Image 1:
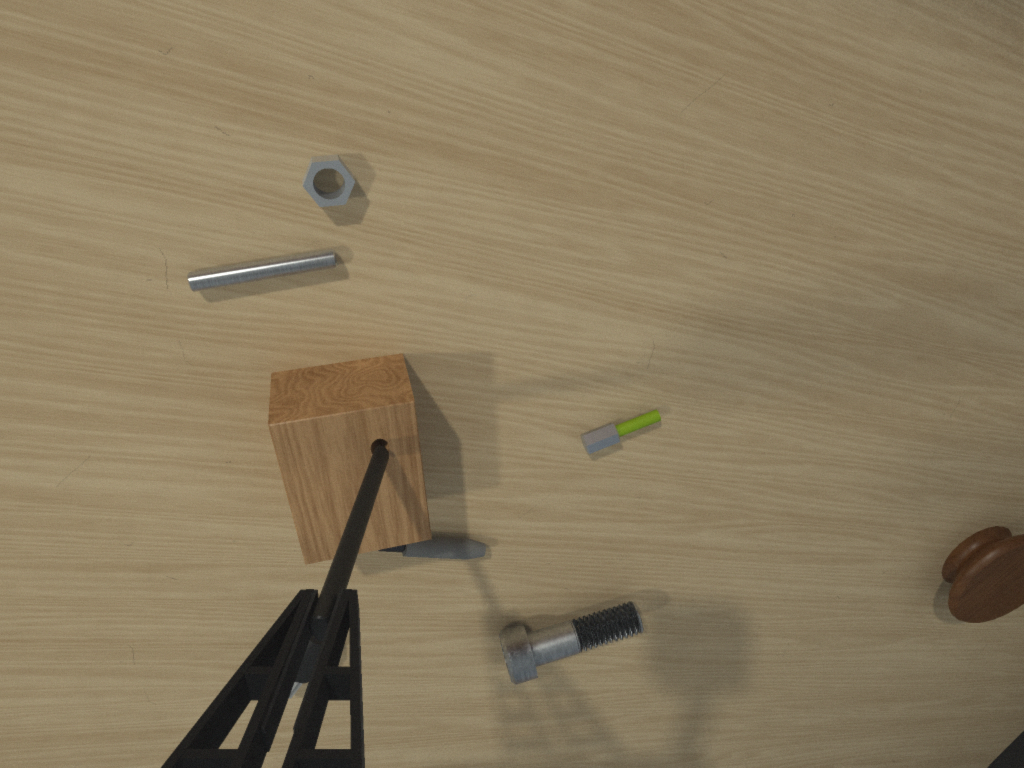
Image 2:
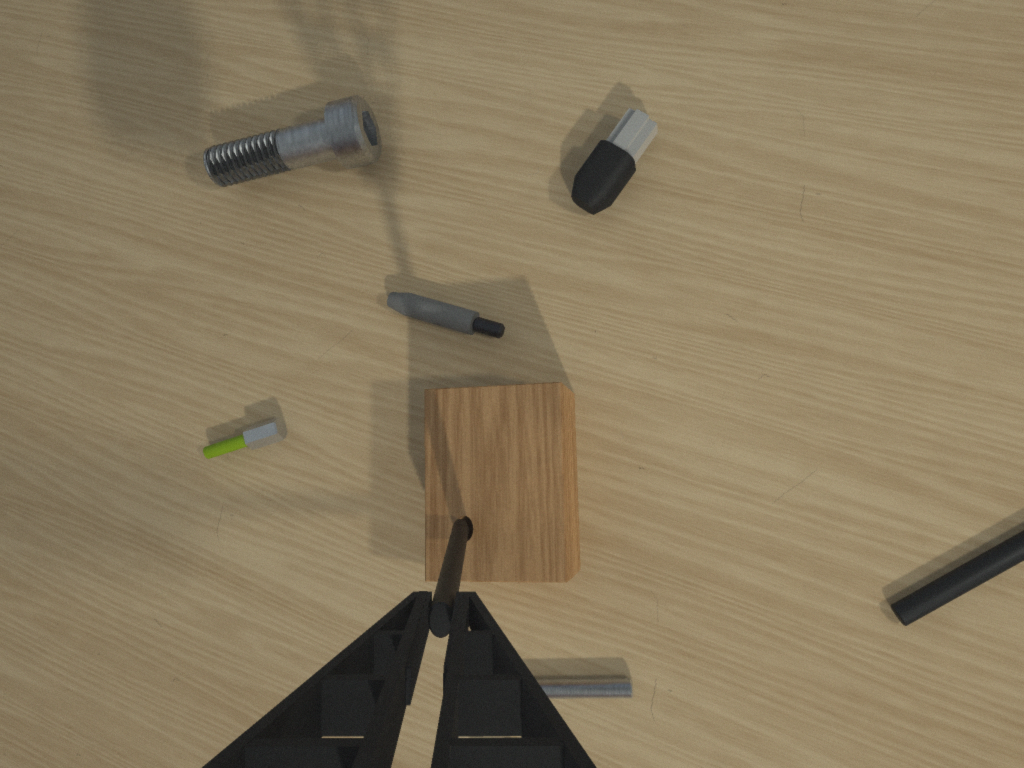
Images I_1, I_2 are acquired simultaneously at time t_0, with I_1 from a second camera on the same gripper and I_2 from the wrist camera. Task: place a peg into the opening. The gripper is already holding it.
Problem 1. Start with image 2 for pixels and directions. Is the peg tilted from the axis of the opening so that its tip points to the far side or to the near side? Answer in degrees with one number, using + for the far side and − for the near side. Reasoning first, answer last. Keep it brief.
Tip at (460,530)
50 mm back along its center line: (449,579)
If it were straight, that would be at (397,544)
The difference has a component of 41.8 px to the near side
At about 4.1 px/mm, that's 41.8 / 4.1 = 10.2 mm
Its tail end leans asin(10.2 / 50) = 12° that way, so its tip points to the far side
=> +12
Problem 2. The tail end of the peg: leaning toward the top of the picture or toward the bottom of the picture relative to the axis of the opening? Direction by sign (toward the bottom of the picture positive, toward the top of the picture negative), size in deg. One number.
+12
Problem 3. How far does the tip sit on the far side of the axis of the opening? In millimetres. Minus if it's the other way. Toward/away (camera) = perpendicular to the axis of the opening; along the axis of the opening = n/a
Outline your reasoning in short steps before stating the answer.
Image 2: tip at (460,530), opening at (463,528)
Image 1: tip at (381,454), opening at (380,448)
Let g be the gap along the axis, d the offset away from image 2's camera, and s the offset downward in image 2
s ≈ 0.2 mm
In image 2 it looks 1.1 mm out along the axis: 0.3 g + 0.96 d = 1.1
In image 1 it looks 1.9 mm out along the axis: 0.6 g - 0.17 d - 0.78 s = 1.9
Solving: g = 3.4 mm, d = 0.1 mm
=> +0.1
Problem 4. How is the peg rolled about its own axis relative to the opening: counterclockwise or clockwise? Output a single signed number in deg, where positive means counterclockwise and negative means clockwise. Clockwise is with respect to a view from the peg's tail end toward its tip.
-3
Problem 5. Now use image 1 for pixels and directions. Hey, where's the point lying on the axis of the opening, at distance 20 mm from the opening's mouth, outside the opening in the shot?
(386,488)
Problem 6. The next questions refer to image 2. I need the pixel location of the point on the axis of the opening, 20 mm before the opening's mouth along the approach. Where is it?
(443,533)
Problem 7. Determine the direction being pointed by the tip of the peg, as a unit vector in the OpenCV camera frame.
[-0.02, -0.02, 1.00]
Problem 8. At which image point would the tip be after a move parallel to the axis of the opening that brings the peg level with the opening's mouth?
(463,529)
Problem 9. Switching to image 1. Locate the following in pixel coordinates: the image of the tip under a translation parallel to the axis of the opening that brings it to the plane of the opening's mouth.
(380,448)
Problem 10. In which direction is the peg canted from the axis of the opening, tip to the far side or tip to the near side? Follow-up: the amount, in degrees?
9° to the far side
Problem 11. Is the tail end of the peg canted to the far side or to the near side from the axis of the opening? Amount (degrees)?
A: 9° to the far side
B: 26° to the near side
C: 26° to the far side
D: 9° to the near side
D
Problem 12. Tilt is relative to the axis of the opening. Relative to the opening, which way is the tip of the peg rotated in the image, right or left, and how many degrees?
Right, 14 degrees
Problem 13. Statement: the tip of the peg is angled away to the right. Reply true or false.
true
